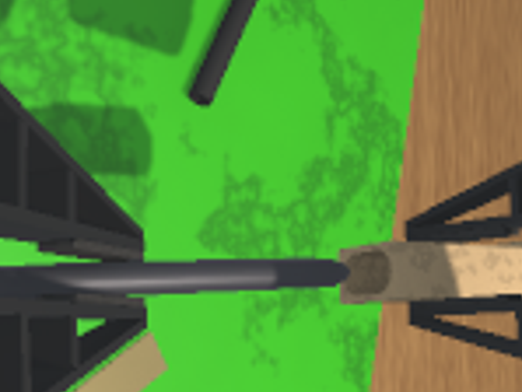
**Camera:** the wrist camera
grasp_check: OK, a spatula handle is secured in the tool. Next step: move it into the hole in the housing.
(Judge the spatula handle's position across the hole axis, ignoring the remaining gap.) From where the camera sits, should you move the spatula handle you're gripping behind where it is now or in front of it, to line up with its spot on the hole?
Behind

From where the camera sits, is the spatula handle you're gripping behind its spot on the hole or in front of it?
In front

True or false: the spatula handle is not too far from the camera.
True

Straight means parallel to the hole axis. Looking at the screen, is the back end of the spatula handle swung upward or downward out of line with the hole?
downward

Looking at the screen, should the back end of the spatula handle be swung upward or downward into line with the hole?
upward
